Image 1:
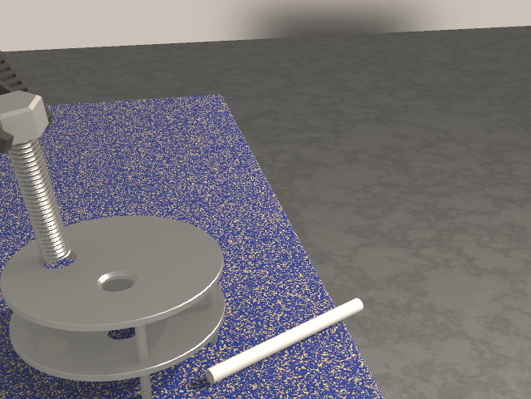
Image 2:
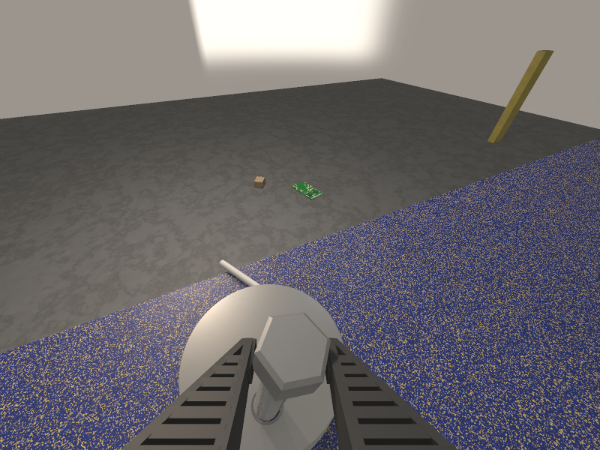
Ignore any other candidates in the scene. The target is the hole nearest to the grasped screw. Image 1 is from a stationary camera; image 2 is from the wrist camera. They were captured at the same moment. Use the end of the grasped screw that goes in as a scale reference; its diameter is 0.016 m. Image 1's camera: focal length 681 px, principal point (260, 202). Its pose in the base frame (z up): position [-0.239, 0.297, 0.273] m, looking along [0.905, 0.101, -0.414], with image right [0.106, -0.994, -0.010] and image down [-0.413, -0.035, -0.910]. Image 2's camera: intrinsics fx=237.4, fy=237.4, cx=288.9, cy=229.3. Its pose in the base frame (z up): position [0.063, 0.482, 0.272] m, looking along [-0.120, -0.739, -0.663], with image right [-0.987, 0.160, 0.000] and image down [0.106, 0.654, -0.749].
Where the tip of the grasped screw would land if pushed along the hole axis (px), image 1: (57, 258)
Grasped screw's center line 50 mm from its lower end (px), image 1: (32, 175)
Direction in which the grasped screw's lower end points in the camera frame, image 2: [-0.18, 0.73, 0.66]
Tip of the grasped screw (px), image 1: (56, 253)
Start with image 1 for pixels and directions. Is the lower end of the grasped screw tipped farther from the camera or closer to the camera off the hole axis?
Farther
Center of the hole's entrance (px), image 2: (267, 404)
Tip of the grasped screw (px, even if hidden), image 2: (266, 404)
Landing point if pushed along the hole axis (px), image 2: (266, 405)
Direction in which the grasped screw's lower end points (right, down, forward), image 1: [0.07, 0.83, 0.56]
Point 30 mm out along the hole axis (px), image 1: (50, 208)
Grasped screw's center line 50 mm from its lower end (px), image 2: (278, 379)
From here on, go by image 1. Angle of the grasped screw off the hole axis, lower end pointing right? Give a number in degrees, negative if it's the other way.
+7
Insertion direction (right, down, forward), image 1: [0.01, 0.91, 0.41]
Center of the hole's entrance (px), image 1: (58, 259)
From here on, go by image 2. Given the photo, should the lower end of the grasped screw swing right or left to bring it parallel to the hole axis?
Right
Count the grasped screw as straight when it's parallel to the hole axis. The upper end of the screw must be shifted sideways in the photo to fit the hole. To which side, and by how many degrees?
Left, 10°
